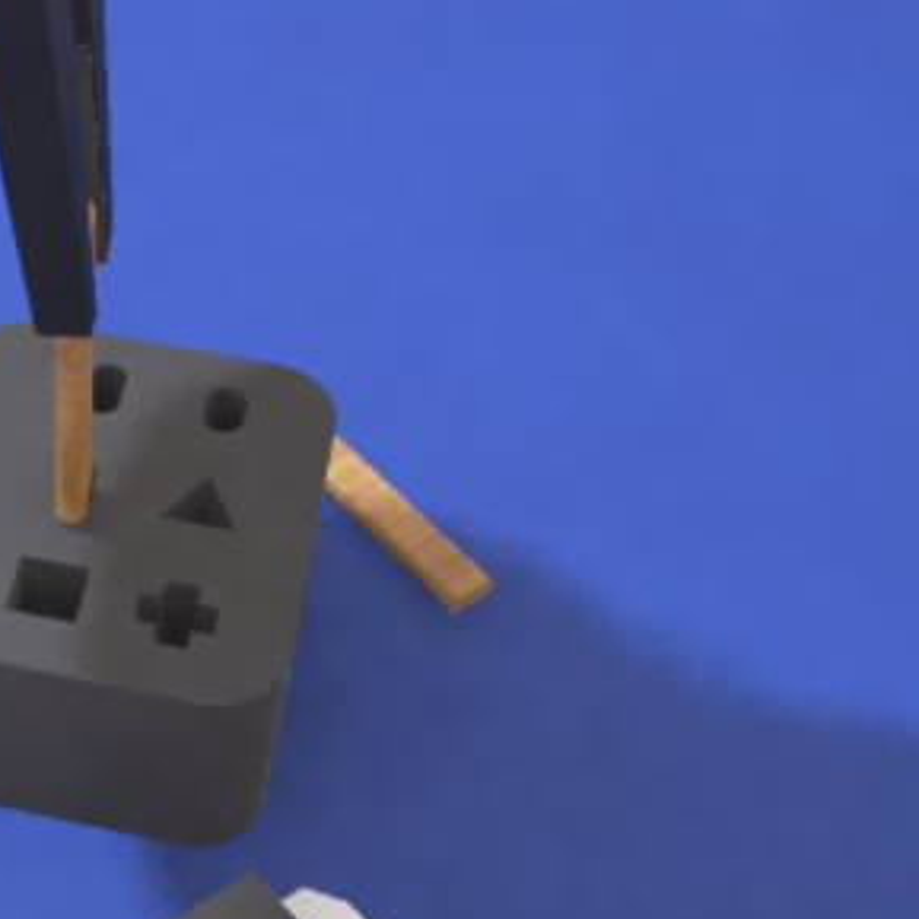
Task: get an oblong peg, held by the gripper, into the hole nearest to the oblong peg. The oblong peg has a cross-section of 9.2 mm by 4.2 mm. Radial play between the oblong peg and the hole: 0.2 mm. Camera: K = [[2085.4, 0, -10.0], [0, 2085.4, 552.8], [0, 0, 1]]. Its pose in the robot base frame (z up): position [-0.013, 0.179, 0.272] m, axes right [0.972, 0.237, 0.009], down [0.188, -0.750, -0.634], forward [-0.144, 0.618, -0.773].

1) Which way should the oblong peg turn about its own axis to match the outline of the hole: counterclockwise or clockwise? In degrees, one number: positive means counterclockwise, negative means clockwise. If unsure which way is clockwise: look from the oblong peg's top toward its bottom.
-4

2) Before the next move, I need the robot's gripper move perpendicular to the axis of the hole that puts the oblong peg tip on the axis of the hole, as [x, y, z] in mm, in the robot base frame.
[-0.1, 4.5, 0.0]

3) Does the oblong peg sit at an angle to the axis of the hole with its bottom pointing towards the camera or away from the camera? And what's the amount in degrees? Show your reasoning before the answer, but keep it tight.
If it were straight, the oblong peg would be seen about 41° from end-on
It's seen about 38° from end-on
Its top leans 41 - 38 = 3° towards the camera, so its bottom points away from the camera
So: away, 3°

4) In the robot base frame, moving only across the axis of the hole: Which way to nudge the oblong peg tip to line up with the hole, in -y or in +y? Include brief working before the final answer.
Move right ≈ 0.6 mm, along [0.99, 0.17, 0.00]
Move away from the camera ≈ 4.4 mm, along [-0.17, 0.99, 0.00]
y: 0.6 × 0.17 + 4.4 × 0.99 = 4.5 mm
So: +y

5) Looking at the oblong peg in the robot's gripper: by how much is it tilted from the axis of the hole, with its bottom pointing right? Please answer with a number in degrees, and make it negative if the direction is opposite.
2

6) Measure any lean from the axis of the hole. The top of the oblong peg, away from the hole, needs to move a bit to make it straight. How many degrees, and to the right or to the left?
2° to the right

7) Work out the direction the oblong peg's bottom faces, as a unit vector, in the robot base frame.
[0.02, 0.06, -1.00]

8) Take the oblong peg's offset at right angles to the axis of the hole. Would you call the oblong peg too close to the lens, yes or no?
Yes

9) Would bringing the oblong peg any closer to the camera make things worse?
Yes

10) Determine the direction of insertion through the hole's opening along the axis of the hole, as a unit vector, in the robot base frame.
[0.00, 0.00, -1.00]

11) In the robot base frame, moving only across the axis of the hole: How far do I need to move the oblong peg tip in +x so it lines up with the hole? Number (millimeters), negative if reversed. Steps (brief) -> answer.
Move right ≈ 0.6 mm, along [0.99, 0.17, 0.00]
Move away from the camera ≈ 4.4 mm, along [-0.17, 0.99, 0.00]
x: 0.6 × 0.99 + 4.4 × -0.17 = -0.2 mm
So: -0.2

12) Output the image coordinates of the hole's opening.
(78, 484)

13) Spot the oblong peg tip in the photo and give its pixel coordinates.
(73, 498)

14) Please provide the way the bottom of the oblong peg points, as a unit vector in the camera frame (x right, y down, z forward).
[0.03, 0.59, 0.81]

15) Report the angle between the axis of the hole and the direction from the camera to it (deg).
41°

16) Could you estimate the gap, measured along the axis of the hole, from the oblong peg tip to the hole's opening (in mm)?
2.0 mm

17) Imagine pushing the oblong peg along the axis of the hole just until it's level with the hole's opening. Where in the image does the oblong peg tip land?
(72, 506)
